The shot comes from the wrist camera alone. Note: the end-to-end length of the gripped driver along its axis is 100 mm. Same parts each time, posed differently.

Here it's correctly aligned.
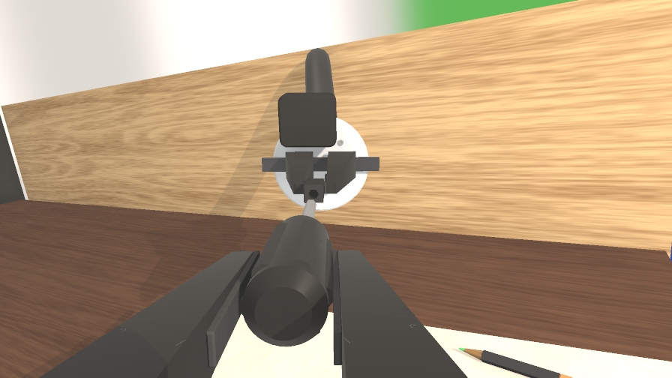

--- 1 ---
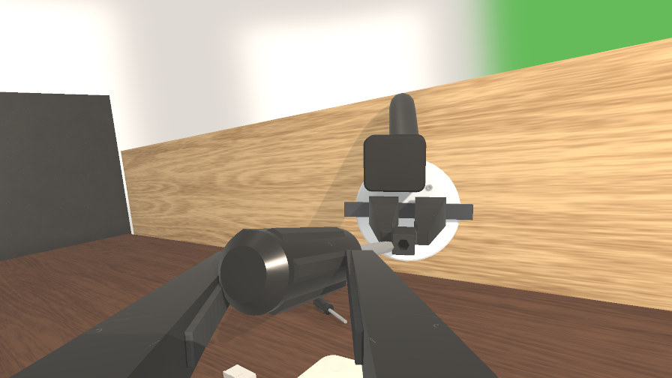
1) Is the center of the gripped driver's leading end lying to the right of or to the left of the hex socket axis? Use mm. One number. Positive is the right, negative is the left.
-6.0
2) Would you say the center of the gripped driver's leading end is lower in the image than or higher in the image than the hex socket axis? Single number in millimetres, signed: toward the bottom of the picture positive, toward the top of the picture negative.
-0.1
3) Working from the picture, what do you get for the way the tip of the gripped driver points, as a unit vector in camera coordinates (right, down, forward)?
[0.39, 0.08, 0.92]

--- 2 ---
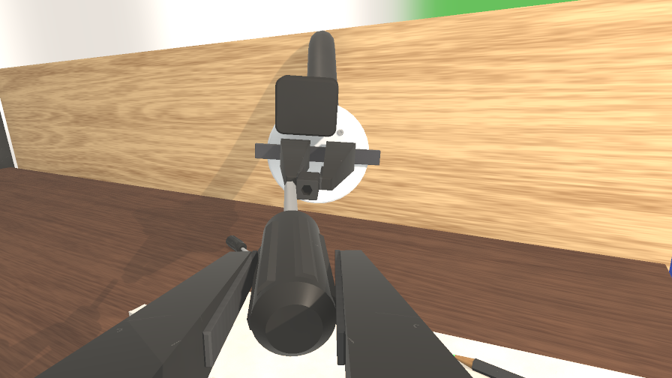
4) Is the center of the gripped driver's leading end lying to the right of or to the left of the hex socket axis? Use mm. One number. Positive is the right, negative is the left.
-6.7
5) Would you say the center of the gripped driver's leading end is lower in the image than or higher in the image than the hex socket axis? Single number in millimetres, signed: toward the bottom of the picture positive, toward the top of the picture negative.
-3.1
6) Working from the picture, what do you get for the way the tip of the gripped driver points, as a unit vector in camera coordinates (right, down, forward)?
[-0.13, -0.28, 0.95]

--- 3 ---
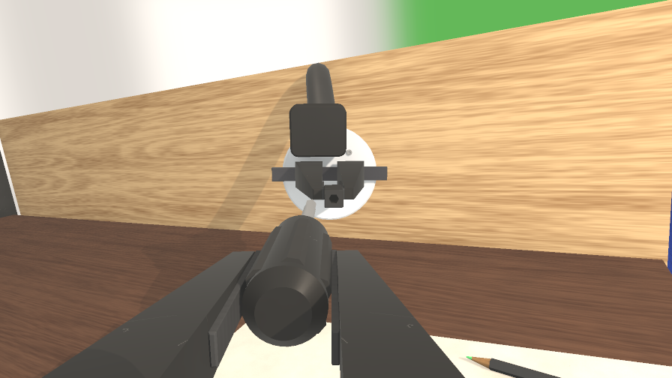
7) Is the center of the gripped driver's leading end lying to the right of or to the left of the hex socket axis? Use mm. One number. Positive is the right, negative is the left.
-10.7
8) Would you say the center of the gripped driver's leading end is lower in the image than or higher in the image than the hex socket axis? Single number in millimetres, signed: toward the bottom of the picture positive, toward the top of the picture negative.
-2.1
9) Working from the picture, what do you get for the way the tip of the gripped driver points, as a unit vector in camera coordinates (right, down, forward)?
[-0.02, -0.17, 0.99]

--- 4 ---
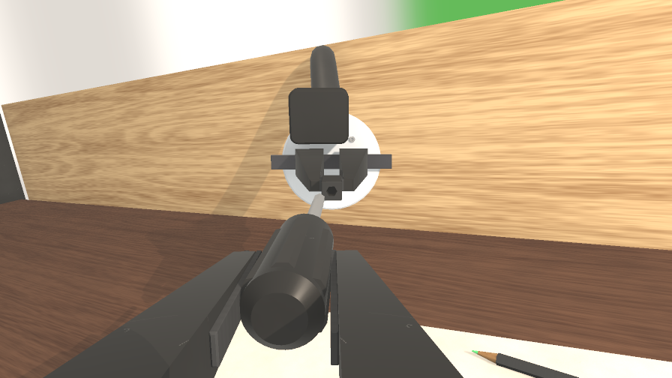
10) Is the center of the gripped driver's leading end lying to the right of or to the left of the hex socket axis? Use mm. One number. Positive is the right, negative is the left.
-5.3
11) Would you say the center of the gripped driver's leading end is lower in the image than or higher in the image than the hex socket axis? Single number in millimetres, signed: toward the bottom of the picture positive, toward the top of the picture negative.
+0.5
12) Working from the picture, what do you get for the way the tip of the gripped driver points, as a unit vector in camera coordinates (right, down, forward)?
[0.03, -0.20, 0.98]

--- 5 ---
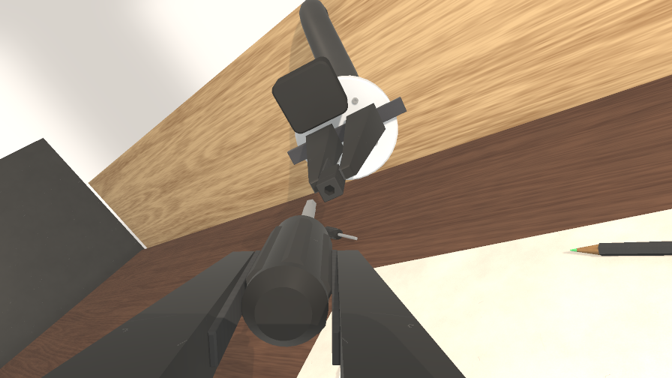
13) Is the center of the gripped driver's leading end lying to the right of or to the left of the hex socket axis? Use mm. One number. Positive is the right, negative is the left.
-5.8
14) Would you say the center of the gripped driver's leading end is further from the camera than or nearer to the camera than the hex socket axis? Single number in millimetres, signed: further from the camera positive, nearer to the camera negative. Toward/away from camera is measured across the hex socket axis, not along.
+5.7
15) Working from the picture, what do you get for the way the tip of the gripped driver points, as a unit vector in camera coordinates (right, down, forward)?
[-0.02, -0.17, 0.99]

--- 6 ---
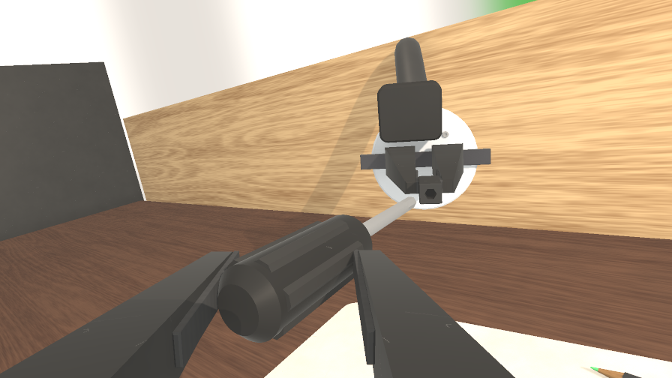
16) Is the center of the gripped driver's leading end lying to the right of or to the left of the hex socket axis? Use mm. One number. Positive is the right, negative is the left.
-8.2
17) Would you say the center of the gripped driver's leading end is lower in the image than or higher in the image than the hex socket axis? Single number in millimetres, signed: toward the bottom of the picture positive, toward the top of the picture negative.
+1.2
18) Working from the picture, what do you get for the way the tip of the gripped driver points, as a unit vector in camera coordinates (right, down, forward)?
[0.49, -0.18, 0.85]
